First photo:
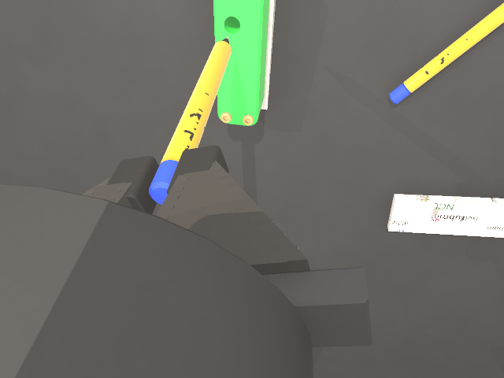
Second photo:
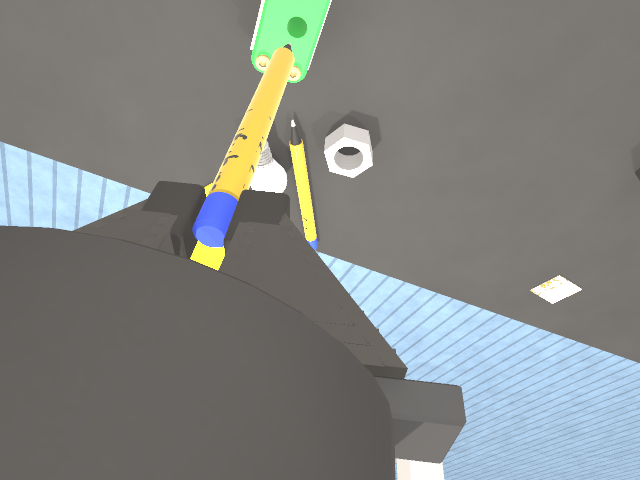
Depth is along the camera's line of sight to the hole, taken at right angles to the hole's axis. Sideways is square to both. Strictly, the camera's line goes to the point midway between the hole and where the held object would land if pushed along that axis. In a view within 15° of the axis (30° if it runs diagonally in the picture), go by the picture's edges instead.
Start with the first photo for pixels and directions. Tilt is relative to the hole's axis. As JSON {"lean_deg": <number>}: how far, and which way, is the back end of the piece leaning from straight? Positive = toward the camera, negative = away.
{"lean_deg": 2}

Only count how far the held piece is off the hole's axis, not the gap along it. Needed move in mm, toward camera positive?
-1.2 mm

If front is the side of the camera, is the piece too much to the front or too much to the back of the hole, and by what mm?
Too much to the front, 1.2 mm.

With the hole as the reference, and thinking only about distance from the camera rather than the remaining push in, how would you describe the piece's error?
Closer to the camera than the target

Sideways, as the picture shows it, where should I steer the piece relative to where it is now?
Further left

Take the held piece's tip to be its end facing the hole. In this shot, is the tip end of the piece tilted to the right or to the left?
It's tilted to the left.
